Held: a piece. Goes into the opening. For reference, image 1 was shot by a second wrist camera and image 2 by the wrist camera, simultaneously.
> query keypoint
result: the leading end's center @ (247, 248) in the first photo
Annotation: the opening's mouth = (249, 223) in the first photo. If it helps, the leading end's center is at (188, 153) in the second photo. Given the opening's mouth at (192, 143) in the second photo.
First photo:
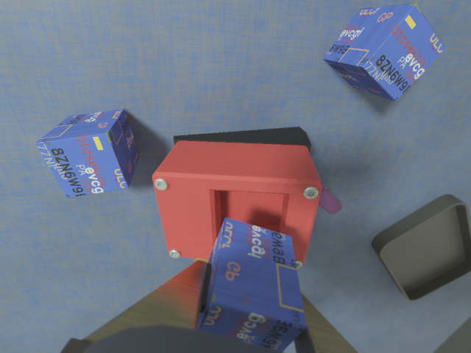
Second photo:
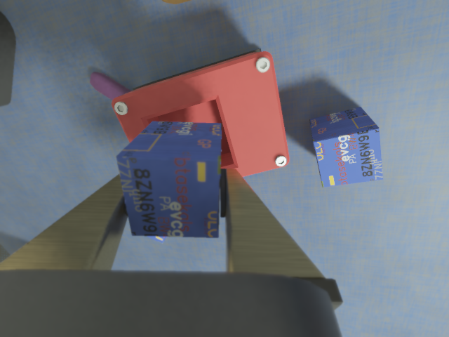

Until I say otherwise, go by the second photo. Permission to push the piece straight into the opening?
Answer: No. Roll the piece 17° counterclockwise, as seen from its tail end. Then push it straight in.
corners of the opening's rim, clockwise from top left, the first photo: (213, 192), (290, 197), (282, 250), (216, 245)
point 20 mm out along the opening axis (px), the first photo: (247, 253)
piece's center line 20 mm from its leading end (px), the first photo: (245, 286)
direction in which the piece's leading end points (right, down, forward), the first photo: [0.09, -0.52, 0.85]
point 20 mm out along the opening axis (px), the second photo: (187, 158)
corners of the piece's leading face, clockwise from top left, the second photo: (153, 121), (220, 123), (219, 181), (160, 180)
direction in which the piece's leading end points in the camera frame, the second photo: [0.01, -0.45, 0.89]
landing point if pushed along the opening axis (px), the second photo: (192, 142)
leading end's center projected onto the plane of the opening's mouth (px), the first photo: (248, 224)
